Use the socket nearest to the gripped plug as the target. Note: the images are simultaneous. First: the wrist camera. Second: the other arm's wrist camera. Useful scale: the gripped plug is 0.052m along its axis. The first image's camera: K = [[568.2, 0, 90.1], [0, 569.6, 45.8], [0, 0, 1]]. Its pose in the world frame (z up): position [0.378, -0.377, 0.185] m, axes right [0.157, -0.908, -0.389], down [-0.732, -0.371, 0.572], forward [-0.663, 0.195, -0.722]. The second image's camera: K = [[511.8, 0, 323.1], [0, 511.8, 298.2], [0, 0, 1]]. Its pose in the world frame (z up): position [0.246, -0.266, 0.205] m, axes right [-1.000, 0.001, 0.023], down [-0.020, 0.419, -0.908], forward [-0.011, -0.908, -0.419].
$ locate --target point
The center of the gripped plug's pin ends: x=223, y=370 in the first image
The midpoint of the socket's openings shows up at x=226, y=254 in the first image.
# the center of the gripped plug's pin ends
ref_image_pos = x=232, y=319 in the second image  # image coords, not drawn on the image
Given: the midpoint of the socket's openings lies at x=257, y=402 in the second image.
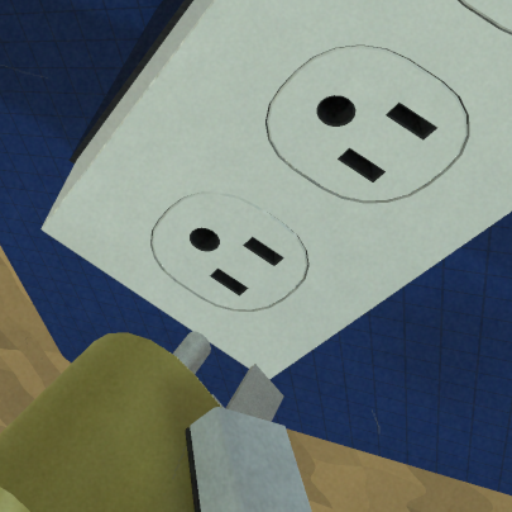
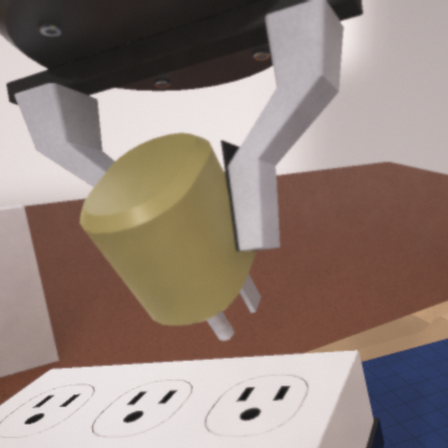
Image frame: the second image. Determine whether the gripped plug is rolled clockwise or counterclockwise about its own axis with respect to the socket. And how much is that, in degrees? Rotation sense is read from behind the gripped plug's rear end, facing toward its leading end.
0°
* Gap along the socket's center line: 28.1 mm
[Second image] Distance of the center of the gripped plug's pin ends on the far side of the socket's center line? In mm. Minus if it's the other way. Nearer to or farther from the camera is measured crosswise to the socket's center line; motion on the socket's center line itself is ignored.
1.6
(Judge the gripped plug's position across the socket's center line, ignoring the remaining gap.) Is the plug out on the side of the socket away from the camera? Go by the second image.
Yes
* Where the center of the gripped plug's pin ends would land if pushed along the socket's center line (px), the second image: x=257, y=400
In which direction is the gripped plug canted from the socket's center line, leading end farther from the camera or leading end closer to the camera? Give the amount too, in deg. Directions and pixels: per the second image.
Farther, 20°
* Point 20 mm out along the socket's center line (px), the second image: x=240, y=346
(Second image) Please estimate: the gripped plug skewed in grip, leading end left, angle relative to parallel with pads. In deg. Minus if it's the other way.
1
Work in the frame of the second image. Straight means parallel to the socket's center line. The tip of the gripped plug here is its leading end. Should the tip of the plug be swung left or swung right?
It should be swung left.
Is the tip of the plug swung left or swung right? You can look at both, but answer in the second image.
It's swung right.
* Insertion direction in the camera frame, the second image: [0.21, 0.91, 0.35]
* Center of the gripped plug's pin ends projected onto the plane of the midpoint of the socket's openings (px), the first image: x=233, y=256
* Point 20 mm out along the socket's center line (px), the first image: x=218, y=329
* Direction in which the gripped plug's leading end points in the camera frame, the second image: [0.28, 0.68, 0.67]
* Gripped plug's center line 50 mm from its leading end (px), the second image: x=145, y=176
